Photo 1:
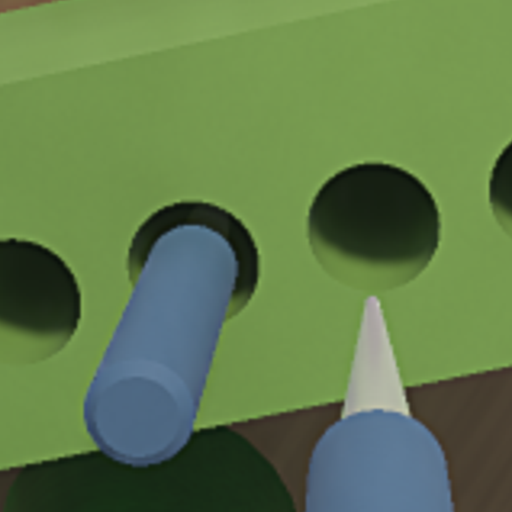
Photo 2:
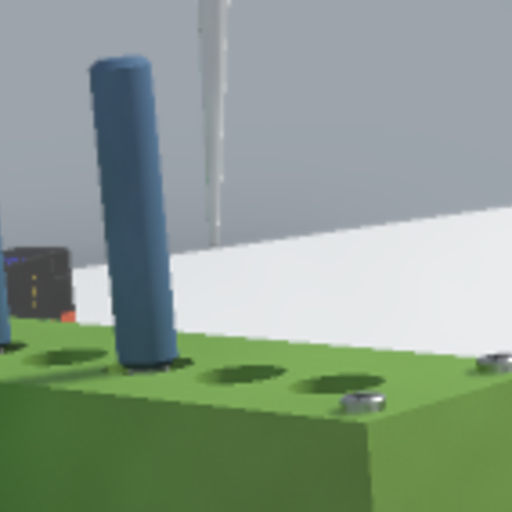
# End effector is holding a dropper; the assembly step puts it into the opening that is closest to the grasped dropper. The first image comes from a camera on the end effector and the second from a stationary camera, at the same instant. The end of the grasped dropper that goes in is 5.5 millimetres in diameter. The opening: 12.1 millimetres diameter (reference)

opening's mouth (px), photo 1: (373, 227)
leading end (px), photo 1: (372, 303)
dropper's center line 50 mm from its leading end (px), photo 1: (377, 476)
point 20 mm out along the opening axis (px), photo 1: (370, 289)
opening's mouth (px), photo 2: (238, 374)
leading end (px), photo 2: (213, 246)
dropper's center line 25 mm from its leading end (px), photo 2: (212, 47)
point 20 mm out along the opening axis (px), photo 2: (225, 220)
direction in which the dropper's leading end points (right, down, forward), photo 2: [0.01, 0.98, 0.18]
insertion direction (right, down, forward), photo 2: [0.10, 0.97, 0.21]
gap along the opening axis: 17.0 mm
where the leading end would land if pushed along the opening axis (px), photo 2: (225, 377)
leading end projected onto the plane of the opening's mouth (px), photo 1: (374, 249)
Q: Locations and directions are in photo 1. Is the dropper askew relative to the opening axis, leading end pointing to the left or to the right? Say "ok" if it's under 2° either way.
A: ok
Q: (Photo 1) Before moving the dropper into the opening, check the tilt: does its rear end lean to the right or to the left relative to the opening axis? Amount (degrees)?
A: right, 1°
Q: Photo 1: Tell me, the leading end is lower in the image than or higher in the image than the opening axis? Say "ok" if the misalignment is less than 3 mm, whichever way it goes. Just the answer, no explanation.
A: ok
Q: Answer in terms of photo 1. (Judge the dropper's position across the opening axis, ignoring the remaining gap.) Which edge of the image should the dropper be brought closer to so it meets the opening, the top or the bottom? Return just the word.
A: top
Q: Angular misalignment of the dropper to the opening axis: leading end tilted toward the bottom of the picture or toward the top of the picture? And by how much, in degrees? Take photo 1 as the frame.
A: down, 5°
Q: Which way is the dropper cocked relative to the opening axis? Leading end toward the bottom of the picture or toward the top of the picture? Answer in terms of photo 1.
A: down
